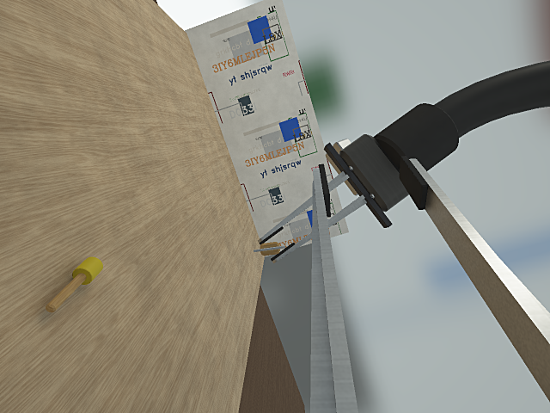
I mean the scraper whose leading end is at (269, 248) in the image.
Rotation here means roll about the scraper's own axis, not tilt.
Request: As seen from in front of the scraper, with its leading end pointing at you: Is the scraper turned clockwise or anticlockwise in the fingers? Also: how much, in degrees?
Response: 28.2 deg clockwise
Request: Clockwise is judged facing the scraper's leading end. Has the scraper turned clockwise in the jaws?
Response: Yes
